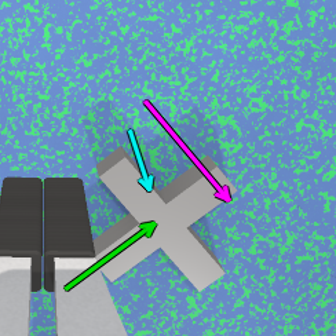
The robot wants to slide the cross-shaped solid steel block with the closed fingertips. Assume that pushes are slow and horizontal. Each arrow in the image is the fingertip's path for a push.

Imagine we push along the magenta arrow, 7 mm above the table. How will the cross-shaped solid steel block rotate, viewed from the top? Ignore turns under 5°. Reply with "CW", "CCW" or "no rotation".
CW
